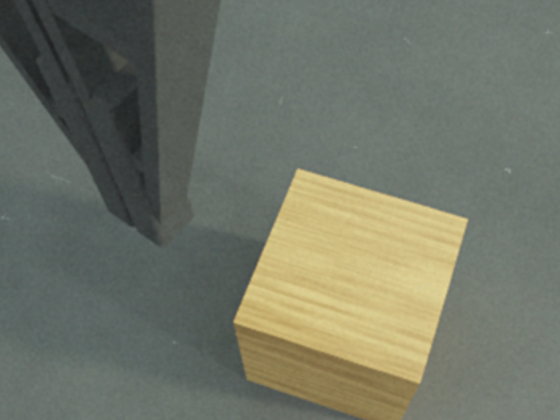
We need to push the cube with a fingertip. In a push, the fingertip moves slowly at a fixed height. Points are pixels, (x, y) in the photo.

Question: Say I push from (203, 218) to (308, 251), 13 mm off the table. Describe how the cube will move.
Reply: It slides, and turns clockwise by about 25° (seen from above).

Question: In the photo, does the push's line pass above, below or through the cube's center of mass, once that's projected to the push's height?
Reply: Above it

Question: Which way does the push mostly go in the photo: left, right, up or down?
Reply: right
